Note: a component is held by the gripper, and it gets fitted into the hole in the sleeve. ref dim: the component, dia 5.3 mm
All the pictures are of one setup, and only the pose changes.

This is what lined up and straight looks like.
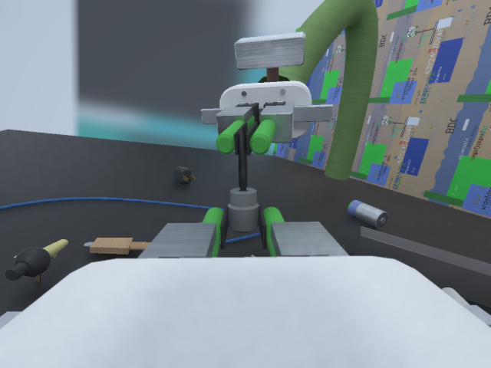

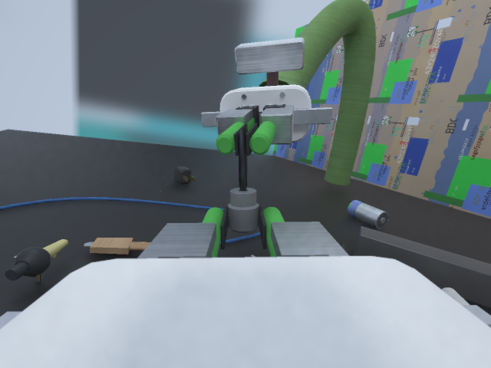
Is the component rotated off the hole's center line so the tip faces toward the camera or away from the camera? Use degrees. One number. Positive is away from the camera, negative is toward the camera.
0
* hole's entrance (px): (243, 190)
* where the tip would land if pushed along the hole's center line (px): (243, 190)
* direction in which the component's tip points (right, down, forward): [0.01, 0.98, 0.20]
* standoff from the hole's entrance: 0.1 mm

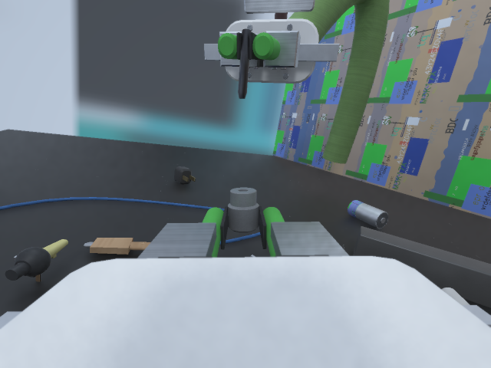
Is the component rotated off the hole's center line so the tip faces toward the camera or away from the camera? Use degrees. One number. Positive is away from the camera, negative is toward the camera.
1
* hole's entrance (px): (243, 190)
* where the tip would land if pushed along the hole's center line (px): (242, 188)
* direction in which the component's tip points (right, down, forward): [-0.08, 0.97, 0.21]
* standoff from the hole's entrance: 53.7 mm

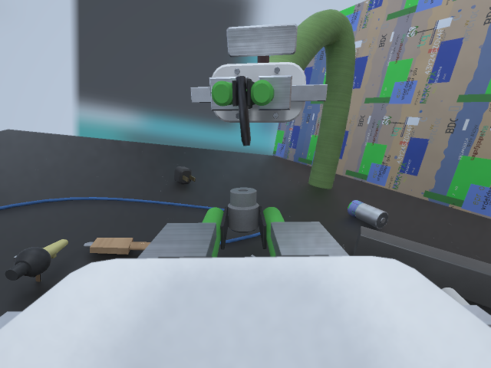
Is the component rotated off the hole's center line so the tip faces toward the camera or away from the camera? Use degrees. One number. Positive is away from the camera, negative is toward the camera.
-1
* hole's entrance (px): (243, 190)
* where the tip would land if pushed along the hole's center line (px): (246, 193)
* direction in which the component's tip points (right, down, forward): [0.09, 0.98, 0.18]
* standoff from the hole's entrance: 26.9 mm

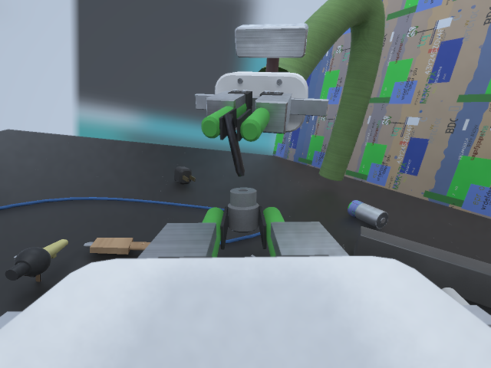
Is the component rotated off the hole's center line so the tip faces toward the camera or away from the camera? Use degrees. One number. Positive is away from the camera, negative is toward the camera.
-3
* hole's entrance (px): (243, 190)
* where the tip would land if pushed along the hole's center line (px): (241, 191)
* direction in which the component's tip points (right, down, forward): [0.22, 0.97, 0.14]
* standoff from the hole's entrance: 9.2 mm

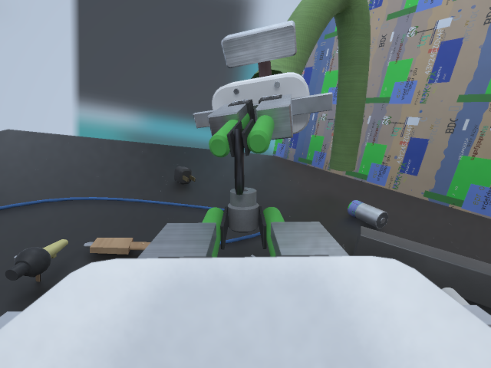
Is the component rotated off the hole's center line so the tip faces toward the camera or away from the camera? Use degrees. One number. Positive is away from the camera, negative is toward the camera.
1
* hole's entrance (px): (243, 190)
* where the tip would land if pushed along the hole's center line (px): (239, 194)
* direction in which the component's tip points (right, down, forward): [0.01, 0.98, 0.22]
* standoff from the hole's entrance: 0.5 mm

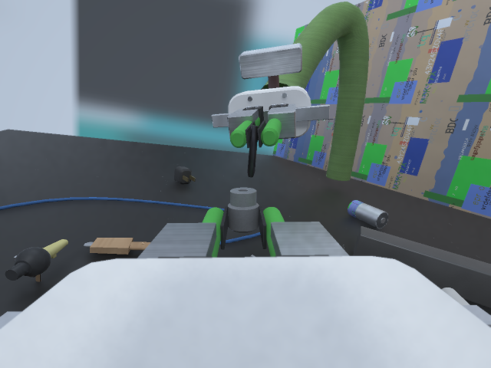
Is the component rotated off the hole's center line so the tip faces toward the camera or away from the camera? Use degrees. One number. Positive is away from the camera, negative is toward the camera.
5
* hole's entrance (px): (243, 190)
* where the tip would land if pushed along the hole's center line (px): (250, 182)
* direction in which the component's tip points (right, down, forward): [-0.08, 0.95, 0.29]
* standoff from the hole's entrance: 3.9 mm

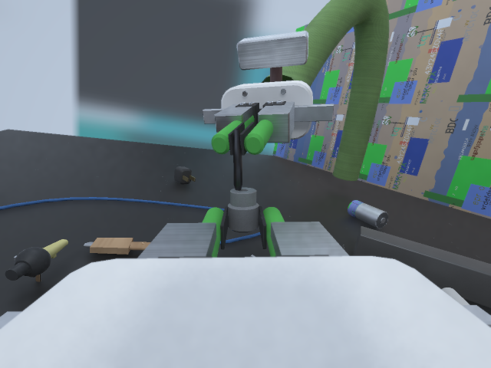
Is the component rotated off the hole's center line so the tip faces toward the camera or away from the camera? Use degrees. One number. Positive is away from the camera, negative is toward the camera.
0
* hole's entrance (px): (243, 190)
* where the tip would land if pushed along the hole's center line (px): (238, 190)
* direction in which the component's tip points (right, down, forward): [0.01, 0.98, 0.20]
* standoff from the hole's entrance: 0.2 mm
